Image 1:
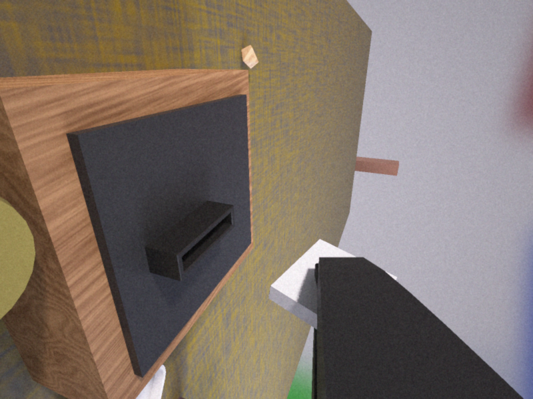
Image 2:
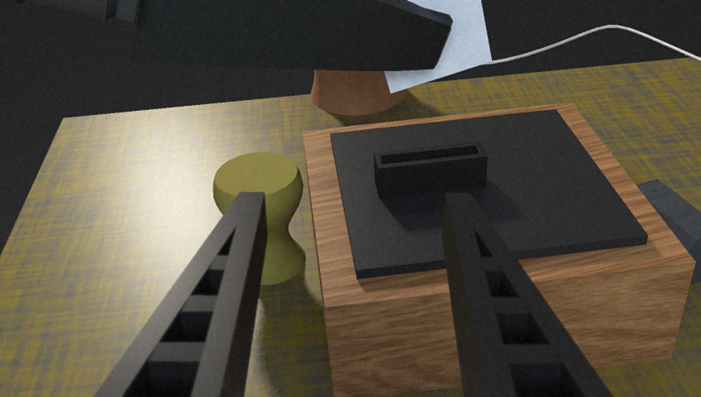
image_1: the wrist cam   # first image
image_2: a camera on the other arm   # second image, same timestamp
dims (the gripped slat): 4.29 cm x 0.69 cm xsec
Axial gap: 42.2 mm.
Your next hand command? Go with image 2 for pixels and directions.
Tilt the gripped slat's back end 12 deg to the right and 12 deg further from the camera, pivoting on its leading end. Shift the gripped slat 3.8 mm to the left and 5.5 mm further from the camera. Then push it straight in.
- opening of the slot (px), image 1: (211, 238)
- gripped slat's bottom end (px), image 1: (296, 265)
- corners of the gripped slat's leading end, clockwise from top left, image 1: (270, 285), (319, 238), (316, 249), (268, 298)
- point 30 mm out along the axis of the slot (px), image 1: (269, 251)
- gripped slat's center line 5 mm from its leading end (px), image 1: (306, 270)
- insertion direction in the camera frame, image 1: [-0.93, -0.15, 0.33]
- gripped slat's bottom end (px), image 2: (439, 73)
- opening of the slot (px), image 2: (429, 153)
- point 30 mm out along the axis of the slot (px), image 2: (430, 93)
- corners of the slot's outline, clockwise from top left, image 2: (380, 154), (475, 144), (479, 152), (383, 163)
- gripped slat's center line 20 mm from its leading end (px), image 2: (429, 33)
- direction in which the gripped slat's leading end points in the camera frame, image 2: [0.27, 0.68, 0.68]
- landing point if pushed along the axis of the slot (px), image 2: (438, 160)
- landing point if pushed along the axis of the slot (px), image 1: (214, 246)
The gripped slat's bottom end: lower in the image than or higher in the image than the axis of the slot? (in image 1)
lower
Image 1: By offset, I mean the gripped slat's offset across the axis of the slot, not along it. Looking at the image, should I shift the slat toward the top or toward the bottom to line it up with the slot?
Shift it toward the top of the image.
